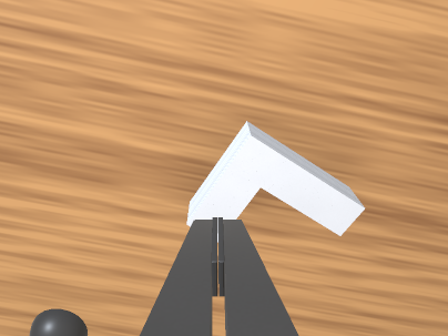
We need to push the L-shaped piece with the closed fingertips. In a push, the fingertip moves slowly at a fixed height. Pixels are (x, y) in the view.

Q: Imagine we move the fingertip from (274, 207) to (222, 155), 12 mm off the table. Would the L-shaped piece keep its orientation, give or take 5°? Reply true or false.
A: false
